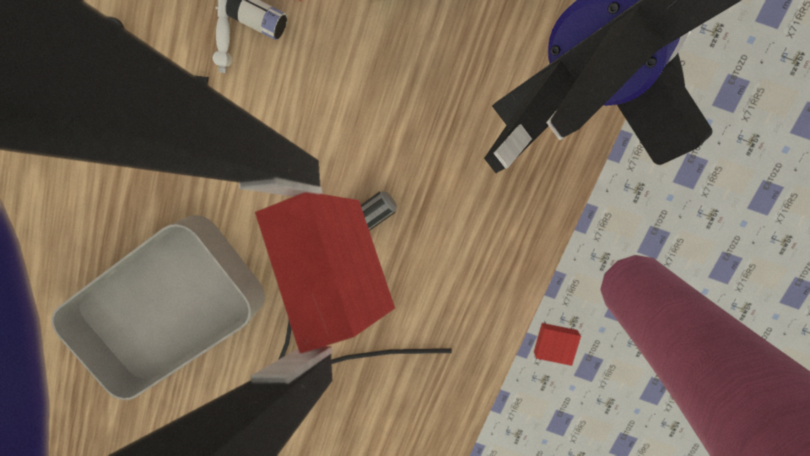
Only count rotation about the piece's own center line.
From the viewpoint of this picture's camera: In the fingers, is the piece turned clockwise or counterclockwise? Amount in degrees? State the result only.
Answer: 15 deg counterclockwise
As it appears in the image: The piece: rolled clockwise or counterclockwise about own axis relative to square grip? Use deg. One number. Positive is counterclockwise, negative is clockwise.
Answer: 15
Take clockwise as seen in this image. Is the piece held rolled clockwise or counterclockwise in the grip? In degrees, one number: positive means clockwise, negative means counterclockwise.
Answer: -15
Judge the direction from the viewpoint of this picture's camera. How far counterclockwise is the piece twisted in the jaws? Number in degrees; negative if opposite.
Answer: 15
